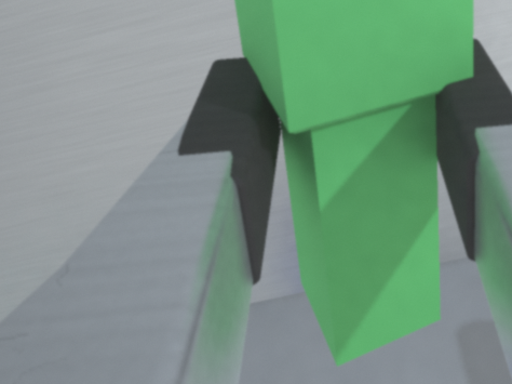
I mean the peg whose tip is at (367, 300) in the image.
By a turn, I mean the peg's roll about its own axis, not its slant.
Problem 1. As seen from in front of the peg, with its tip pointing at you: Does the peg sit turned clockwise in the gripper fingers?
Yes

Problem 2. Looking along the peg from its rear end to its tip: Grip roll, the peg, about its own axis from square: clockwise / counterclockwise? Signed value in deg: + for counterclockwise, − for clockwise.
+20
